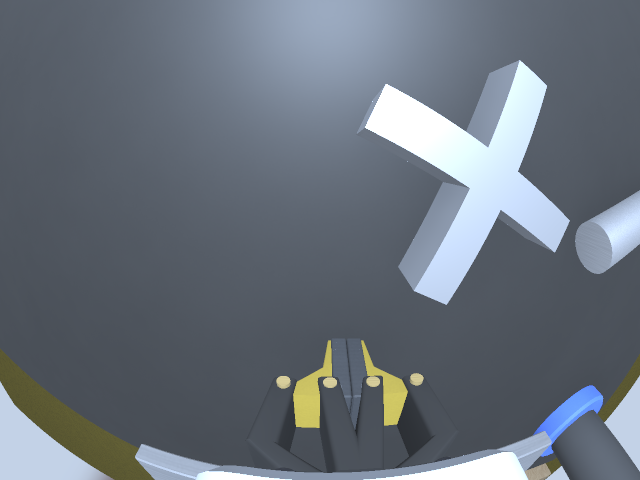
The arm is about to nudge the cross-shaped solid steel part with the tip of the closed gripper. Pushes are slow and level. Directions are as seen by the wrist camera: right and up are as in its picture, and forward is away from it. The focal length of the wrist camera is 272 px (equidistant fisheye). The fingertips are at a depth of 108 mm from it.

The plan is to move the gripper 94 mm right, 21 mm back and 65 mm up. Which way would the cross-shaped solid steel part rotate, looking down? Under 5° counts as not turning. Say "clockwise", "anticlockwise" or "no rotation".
anticlockwise
